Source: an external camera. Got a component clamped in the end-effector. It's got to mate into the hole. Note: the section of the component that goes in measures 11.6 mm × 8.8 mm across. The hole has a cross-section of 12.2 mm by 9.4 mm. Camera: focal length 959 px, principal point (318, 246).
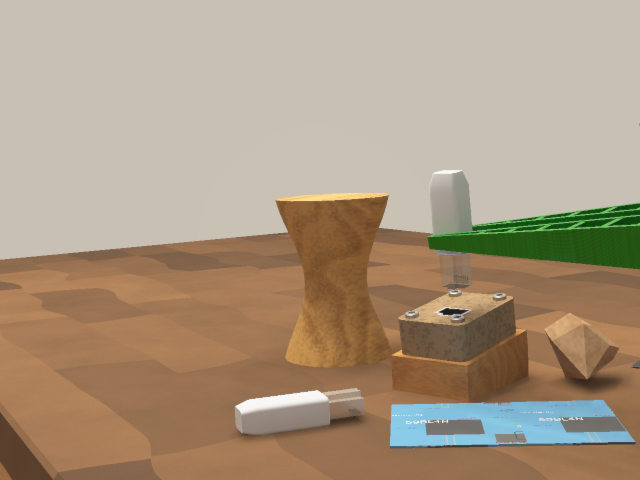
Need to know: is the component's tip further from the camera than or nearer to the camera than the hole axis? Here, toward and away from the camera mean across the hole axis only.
nearer

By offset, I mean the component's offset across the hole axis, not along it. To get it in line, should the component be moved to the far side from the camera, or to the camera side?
To the far side from the camera, 3.3 mm.

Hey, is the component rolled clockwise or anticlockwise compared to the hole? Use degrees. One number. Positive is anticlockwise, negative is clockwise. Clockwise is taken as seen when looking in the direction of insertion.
-1
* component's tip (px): (457, 286)
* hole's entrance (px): (453, 311)
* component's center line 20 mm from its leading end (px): (453, 240)
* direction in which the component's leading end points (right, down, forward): [0.11, 0.98, 0.18]
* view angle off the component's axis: 76°

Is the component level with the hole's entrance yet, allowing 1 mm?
no
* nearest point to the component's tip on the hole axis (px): (450, 284)
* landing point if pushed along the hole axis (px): (459, 312)
